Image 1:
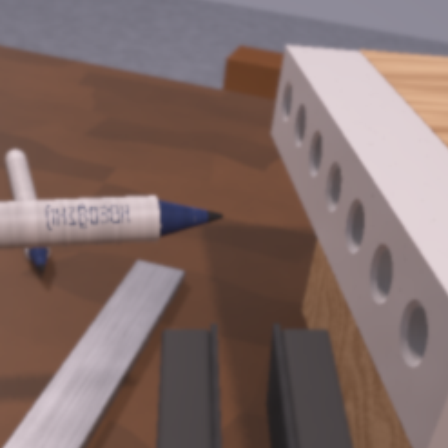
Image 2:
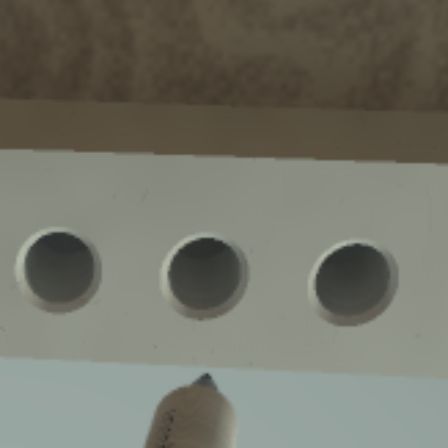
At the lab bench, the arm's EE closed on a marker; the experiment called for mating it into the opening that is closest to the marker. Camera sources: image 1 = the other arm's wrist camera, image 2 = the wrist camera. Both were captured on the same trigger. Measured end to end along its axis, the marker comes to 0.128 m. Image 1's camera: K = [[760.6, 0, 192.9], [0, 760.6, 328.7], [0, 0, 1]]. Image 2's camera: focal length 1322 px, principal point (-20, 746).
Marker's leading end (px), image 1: (222, 216)
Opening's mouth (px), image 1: (354, 226)
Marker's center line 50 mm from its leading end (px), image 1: (25, 224)
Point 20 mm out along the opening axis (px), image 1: (281, 222)
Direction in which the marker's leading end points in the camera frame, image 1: [0.98, -0.07, 0.20]
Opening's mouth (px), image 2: (204, 277)
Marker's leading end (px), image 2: (206, 376)
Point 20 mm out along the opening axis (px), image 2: (206, 326)
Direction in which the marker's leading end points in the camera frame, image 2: [0.23, -0.59, 0.77]
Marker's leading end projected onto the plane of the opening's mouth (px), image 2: (203, 283)
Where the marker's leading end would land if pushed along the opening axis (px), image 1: (355, 222)

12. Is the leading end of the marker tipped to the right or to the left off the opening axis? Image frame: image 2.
Right

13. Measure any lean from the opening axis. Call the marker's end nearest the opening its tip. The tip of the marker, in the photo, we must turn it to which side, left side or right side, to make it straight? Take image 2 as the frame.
left

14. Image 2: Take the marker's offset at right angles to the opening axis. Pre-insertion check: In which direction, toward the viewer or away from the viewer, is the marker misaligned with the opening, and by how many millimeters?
Away from the viewer, 1.0 mm

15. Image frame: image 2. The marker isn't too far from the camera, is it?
Yes, it is.

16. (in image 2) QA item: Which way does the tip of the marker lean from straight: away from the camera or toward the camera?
The tip leans 4° away from the camera.
